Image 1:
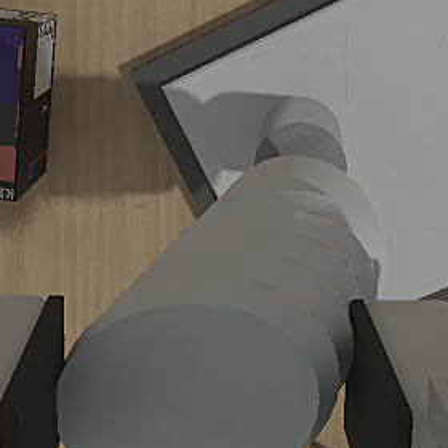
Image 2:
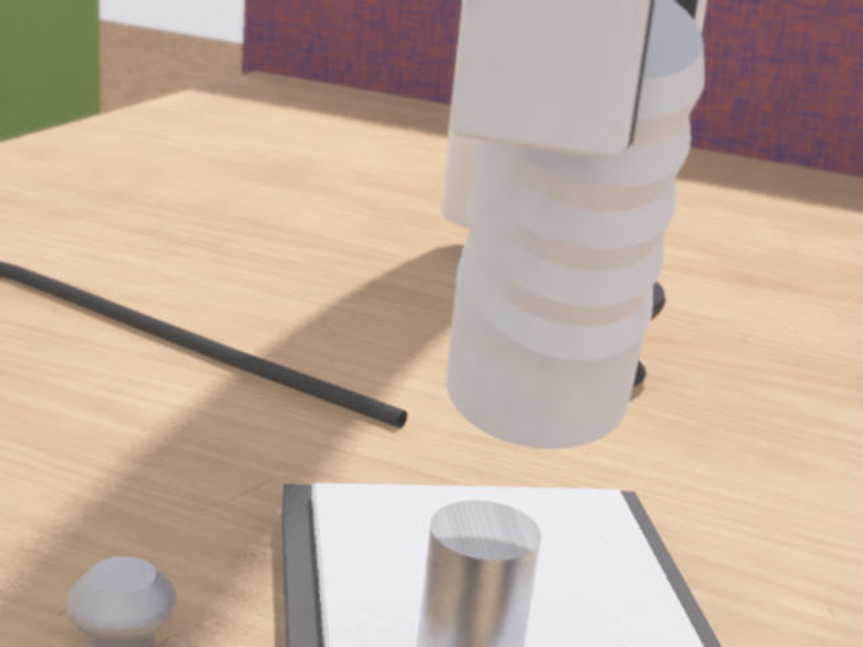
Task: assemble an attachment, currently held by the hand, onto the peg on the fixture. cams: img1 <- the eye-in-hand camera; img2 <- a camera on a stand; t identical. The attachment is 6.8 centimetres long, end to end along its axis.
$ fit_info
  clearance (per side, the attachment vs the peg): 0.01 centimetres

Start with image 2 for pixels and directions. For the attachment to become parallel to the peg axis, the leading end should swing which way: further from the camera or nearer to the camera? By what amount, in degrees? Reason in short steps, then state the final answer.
If it were straight, the attachment would be seen about 66° from end-on
It's seen about 52° from end-on
Its tail end leans 66 - 52 = 14° nearer to the camera, so its leading end points further from the camera
Answer: Nearer, 14 degrees
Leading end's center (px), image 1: [298, 233]
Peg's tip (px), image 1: [300, 167]
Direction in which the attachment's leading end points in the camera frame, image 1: [0.33, -0.24, 0.91]
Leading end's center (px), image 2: [536, 388]
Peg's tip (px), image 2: [485, 529]
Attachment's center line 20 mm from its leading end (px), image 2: [552, 295]
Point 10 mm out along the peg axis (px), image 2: [492, 482]
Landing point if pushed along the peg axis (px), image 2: [515, 537]
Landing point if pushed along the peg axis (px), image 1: [299, 192]

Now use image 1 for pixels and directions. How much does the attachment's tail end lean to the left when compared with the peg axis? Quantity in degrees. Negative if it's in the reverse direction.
14

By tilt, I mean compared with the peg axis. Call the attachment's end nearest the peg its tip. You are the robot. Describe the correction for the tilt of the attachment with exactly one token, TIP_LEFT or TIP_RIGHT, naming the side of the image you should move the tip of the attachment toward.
TIP_LEFT
